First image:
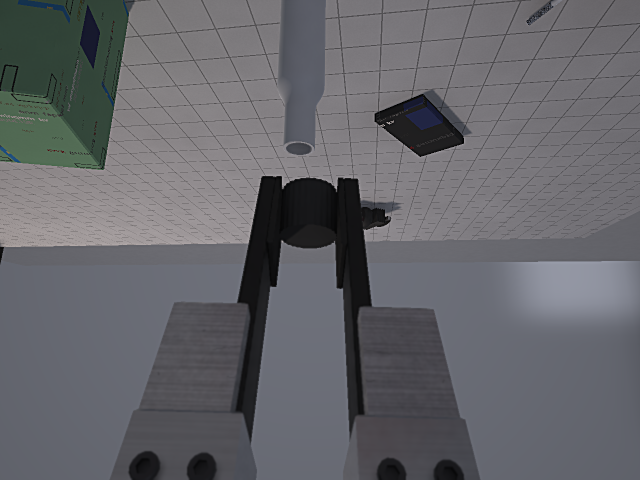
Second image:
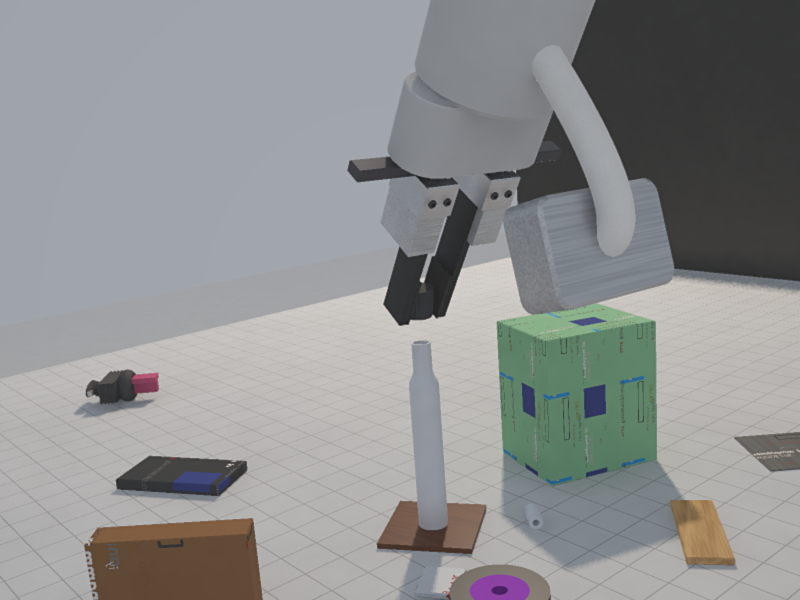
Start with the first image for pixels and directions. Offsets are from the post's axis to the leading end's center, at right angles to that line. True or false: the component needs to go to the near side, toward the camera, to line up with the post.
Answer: False

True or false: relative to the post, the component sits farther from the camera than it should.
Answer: False

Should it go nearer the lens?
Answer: No

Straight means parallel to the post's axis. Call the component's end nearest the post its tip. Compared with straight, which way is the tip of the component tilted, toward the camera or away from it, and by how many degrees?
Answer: Away from the camera, 10°

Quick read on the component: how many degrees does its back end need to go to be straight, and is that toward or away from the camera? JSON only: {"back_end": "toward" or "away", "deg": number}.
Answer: {"back_end": "away", "deg": 10}

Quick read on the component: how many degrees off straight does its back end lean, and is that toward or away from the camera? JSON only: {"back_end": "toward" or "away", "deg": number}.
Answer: {"back_end": "toward", "deg": 10}

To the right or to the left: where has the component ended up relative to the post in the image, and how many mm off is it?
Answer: To the right, 3.7 mm
